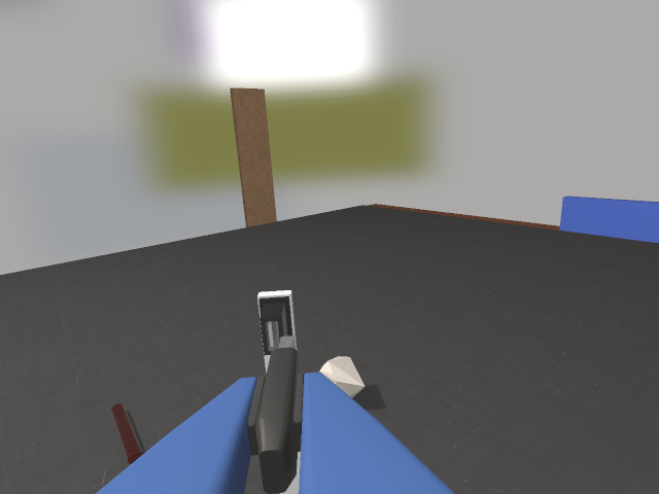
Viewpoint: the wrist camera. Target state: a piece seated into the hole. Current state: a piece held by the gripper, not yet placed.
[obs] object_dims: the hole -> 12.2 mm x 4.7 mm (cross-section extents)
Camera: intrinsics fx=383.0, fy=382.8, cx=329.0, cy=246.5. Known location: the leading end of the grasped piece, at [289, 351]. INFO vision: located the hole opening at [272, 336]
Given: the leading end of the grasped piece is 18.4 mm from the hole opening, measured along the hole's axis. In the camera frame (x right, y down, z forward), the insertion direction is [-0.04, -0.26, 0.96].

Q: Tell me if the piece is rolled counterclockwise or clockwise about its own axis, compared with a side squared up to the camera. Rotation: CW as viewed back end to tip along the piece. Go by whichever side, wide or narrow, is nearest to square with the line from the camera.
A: Counterclockwise
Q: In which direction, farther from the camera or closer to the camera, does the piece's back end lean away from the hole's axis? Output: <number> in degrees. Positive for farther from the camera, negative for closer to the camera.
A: 0
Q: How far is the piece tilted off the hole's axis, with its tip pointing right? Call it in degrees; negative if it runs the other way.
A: 0
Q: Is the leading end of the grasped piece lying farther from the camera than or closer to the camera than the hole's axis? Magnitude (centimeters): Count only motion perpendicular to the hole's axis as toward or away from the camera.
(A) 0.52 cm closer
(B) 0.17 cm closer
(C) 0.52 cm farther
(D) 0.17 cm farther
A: A
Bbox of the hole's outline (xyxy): [265, 321, 280, 351]
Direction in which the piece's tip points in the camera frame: [-0.03, -0.27, 0.96]
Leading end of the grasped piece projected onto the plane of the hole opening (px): [292, 326]
